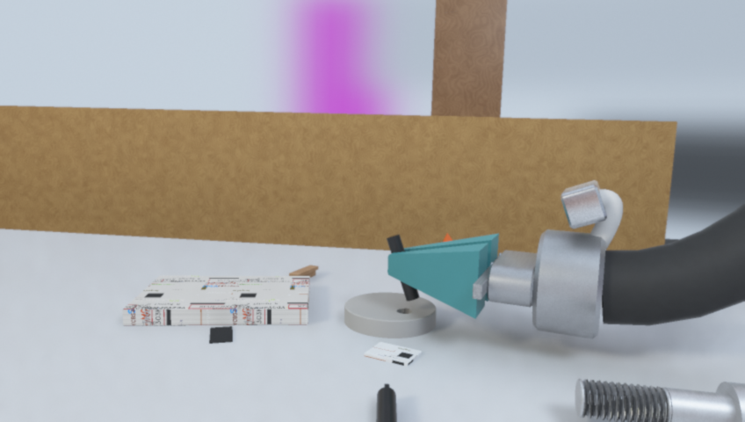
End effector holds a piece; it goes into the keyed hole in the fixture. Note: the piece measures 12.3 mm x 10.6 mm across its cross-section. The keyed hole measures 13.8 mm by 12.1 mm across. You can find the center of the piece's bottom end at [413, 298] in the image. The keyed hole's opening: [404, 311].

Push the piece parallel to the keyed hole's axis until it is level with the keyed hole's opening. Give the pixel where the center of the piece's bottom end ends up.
[412, 310]

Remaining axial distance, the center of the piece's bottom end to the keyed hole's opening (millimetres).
9 mm

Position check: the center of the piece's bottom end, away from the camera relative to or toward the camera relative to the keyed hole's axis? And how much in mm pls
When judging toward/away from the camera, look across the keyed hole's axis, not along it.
Hard to tell from this view: somewhere between 1 mm toward and 9 mm away. I'd look again from closer, or from another side.

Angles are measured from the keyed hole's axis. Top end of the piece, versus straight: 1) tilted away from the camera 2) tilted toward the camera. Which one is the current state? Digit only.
1

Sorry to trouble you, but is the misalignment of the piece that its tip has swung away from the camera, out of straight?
No

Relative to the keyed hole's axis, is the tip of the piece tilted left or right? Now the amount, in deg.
Right, 20 deg

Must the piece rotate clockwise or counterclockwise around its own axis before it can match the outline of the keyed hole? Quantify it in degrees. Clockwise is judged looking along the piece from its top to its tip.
Unclear from this view: probably between 17 deg clockwise and 13 deg counterclockwise. I'd look again from closer, or from another side.

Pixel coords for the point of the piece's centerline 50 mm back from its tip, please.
[393, 237]

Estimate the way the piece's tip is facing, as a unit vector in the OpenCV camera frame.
[0.31, 0.95, 0.00]
